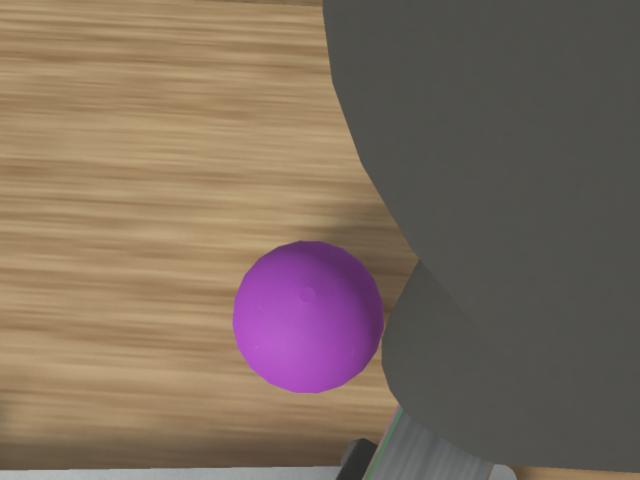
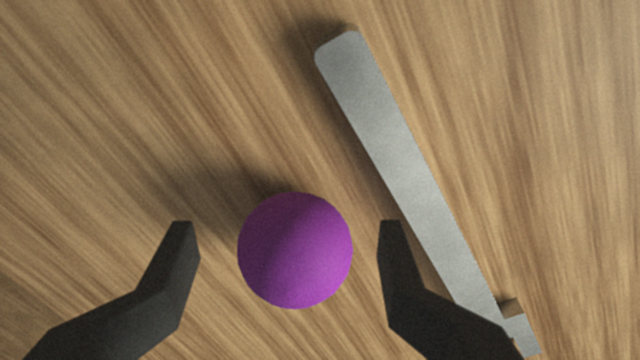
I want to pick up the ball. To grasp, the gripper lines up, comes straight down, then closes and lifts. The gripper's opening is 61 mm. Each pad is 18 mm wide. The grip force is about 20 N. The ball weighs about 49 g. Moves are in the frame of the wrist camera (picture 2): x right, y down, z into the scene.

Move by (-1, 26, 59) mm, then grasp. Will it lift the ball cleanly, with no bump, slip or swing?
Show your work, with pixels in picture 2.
Open fingertips: (232, 275) and (358, 274)
Their height above the table: 30 mm
Way in: clear.
The fingers overlap it by 23 mm from their tips.
Width at the pads: 51 mm
Once gripped, the pads press on it about 15° from head-on.
Weight: about 49 g
Center of mass: (295, 248), 14 mm horizontally from the middle of where it's gripped
The pads can hold that.
Answer: Yes.

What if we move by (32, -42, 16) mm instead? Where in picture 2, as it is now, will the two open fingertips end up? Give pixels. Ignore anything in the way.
(295, 123) and (458, 122)
